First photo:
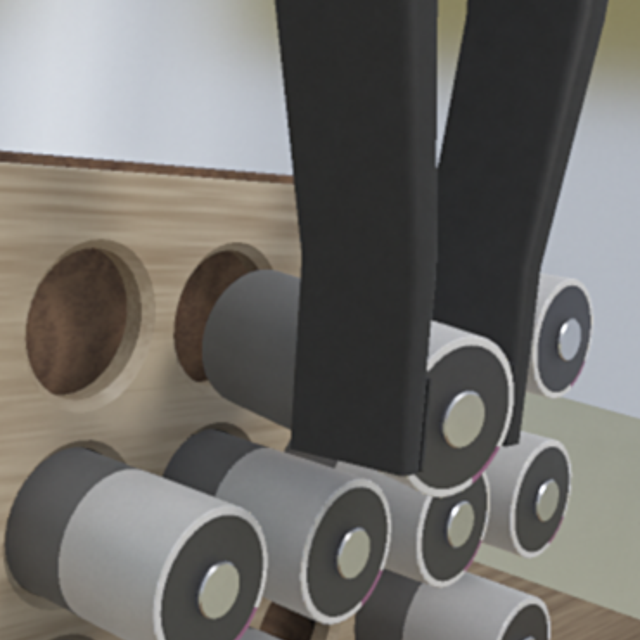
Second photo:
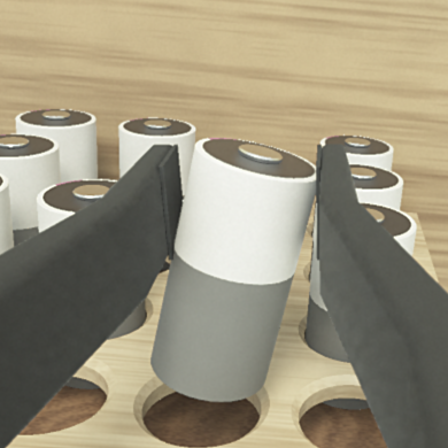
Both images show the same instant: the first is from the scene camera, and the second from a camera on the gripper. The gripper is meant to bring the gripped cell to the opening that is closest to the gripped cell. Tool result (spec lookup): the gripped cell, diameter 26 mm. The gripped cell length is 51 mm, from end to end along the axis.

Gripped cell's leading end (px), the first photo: (256, 337)
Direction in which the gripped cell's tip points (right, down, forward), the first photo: [-0.58, -0.19, 0.79]
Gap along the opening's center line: 8 mm
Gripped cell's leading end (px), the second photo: (209, 367)
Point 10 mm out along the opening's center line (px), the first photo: (268, 329)

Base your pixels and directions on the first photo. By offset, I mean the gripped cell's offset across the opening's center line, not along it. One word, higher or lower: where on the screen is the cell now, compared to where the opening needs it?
lower

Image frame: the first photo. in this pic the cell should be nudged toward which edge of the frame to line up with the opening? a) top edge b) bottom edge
a
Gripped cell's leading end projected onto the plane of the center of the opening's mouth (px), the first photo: (224, 329)
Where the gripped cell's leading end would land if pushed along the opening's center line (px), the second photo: (208, 397)
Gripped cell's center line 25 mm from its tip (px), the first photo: (348, 373)
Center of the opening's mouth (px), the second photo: (202, 402)

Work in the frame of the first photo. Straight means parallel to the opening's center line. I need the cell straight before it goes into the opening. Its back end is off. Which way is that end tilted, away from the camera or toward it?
Toward the camera.
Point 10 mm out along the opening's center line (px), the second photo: (203, 364)
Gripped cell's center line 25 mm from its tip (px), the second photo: (233, 267)

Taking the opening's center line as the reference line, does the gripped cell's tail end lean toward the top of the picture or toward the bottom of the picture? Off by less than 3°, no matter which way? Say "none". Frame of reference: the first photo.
Down

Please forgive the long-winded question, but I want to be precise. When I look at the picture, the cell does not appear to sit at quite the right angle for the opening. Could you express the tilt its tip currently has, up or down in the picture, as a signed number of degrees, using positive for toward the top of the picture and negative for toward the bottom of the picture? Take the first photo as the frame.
+5°
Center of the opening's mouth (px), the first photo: (228, 320)
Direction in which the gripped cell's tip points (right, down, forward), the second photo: [-0.26, 0.92, 0.29]

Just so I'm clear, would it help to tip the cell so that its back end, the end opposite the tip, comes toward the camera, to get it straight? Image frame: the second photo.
Yes

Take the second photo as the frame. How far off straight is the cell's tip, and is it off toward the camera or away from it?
2°, toward the camera
